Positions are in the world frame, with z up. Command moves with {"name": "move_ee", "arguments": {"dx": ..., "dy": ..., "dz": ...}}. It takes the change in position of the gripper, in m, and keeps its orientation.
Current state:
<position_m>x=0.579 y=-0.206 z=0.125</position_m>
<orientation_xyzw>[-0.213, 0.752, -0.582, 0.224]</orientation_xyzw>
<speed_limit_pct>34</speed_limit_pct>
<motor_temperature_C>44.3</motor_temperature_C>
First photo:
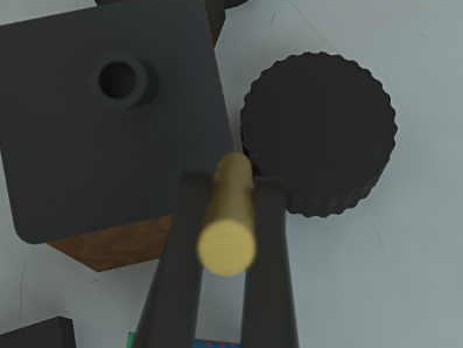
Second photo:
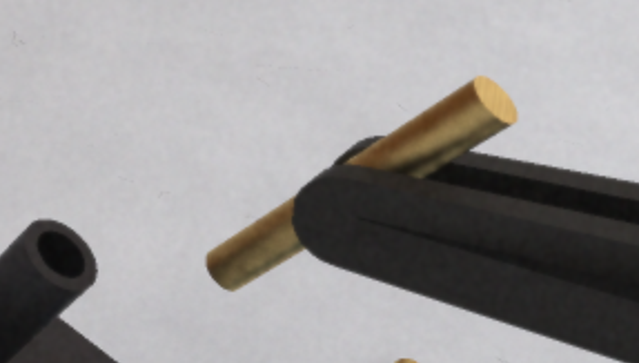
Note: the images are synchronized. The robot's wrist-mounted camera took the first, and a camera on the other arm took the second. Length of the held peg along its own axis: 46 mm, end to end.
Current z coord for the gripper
0.125

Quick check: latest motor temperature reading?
44.3 C

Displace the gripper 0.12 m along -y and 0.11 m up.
{"name": "move_ee", "arguments": {"dx": 0.000, "dy": -0.120, "dz": 0.110}}
